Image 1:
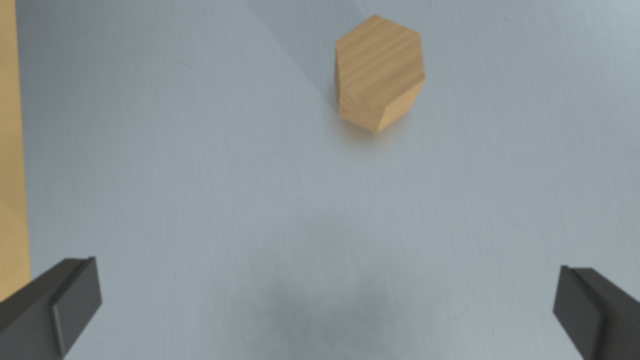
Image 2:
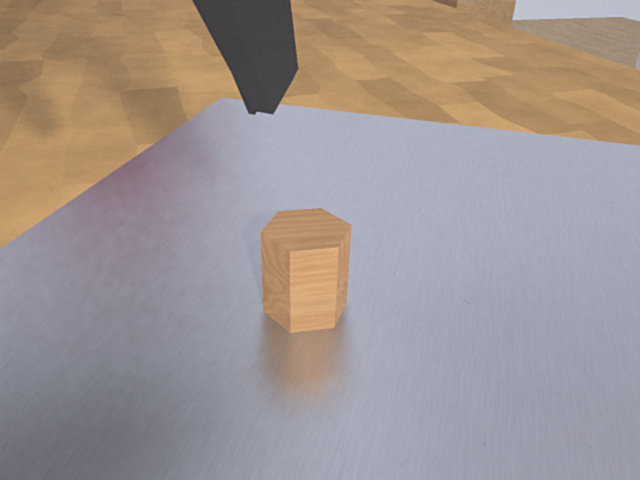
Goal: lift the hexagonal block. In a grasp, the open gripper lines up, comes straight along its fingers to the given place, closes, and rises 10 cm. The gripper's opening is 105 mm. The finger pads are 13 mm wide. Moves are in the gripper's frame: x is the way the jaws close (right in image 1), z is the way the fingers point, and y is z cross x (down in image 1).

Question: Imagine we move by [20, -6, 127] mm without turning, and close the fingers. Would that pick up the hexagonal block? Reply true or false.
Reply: false

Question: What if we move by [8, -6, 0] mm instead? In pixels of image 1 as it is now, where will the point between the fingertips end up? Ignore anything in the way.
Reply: [362, 261]
